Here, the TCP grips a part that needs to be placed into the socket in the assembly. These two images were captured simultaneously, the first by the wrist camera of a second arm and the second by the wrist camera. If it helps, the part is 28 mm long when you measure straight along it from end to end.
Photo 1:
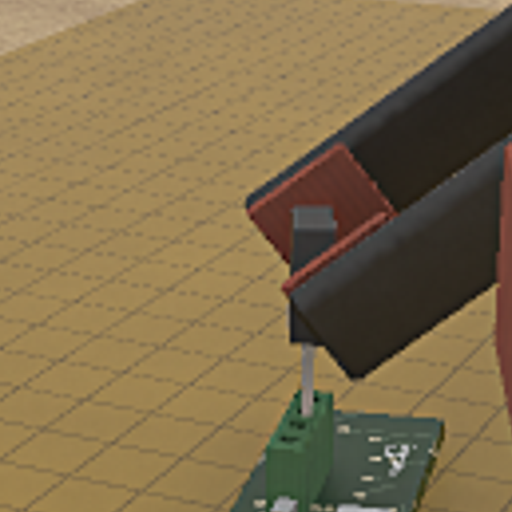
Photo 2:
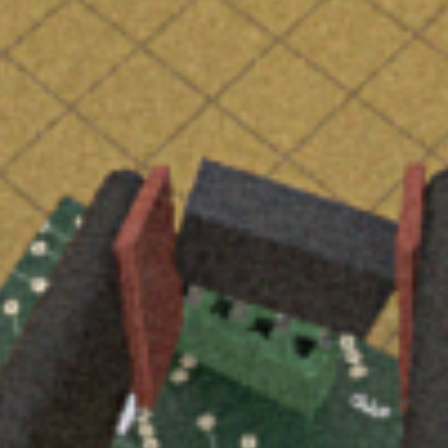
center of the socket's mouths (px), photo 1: (300, 417)
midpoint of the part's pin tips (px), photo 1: (306, 401)
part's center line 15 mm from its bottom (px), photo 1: (310, 304)
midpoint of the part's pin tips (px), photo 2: (259, 320)
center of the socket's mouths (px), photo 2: (243, 315)
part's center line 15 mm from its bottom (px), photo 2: (279, 270)
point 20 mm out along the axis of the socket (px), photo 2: (238, 228)
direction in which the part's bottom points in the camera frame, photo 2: [-0.27, 0.37, 0.89]
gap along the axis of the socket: 1.6 mm
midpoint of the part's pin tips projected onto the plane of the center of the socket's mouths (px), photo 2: (259, 326)
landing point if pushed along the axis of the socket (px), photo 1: (306, 411)
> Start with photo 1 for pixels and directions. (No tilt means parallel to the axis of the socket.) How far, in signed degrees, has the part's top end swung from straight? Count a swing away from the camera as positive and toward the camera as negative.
+10°
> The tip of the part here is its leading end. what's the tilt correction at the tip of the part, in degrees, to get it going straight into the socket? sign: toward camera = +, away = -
-10°
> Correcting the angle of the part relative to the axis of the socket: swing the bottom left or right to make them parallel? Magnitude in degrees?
3 degrees right
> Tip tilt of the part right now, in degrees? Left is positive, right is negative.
+3°
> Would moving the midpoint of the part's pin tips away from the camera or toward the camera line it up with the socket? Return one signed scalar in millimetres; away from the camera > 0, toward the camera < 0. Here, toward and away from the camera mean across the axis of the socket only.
-2.2
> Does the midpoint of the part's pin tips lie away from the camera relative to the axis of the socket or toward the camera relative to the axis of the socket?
away
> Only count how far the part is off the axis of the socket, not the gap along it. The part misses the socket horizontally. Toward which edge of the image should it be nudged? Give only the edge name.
left
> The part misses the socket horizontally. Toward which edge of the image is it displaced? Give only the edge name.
right
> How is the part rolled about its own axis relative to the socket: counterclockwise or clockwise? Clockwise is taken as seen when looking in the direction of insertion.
counterclockwise
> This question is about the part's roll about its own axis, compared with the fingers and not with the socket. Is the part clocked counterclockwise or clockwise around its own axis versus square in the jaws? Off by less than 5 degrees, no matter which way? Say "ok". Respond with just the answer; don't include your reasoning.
clockwise
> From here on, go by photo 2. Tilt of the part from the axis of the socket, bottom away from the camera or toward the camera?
away
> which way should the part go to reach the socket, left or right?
left
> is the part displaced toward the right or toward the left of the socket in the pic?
toward the right
